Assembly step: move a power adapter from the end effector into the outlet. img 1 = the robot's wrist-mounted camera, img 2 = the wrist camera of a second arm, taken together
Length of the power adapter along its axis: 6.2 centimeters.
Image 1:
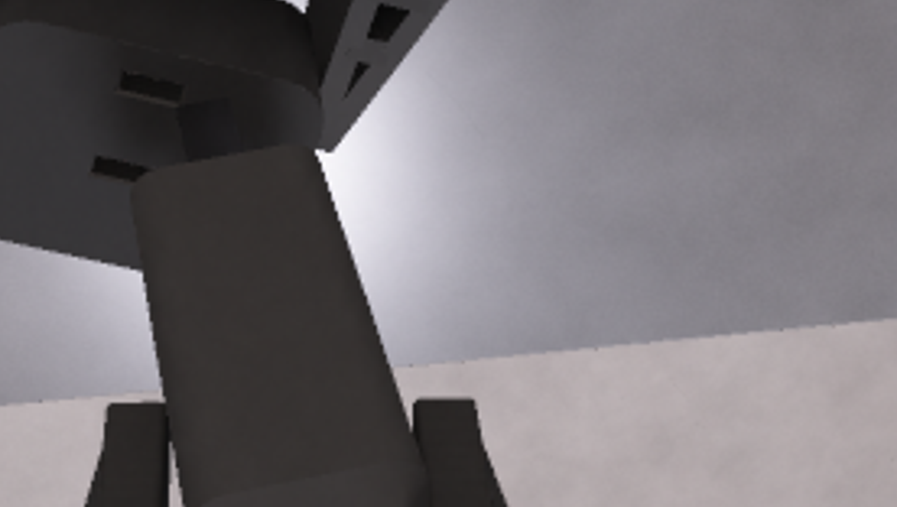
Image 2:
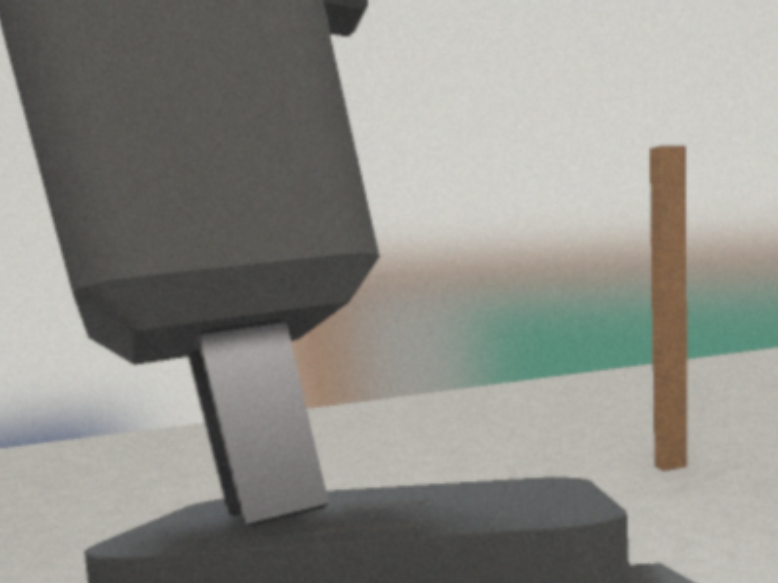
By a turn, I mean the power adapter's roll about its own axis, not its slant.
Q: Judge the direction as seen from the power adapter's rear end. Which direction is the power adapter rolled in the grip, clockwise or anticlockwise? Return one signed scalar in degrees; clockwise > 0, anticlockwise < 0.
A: -3

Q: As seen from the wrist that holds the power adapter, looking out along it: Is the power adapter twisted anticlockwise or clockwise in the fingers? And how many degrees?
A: 3° anticlockwise

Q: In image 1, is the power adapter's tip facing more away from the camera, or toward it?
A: Away
